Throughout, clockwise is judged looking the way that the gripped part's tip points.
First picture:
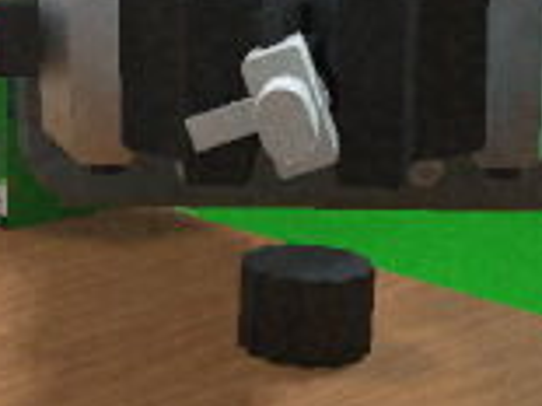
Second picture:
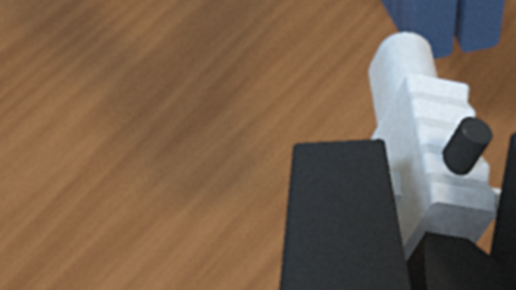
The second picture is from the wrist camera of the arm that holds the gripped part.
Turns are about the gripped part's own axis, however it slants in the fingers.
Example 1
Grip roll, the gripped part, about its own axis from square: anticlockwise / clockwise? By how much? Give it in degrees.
clockwise, 19°

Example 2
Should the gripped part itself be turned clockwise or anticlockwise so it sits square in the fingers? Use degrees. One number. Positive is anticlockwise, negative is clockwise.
19
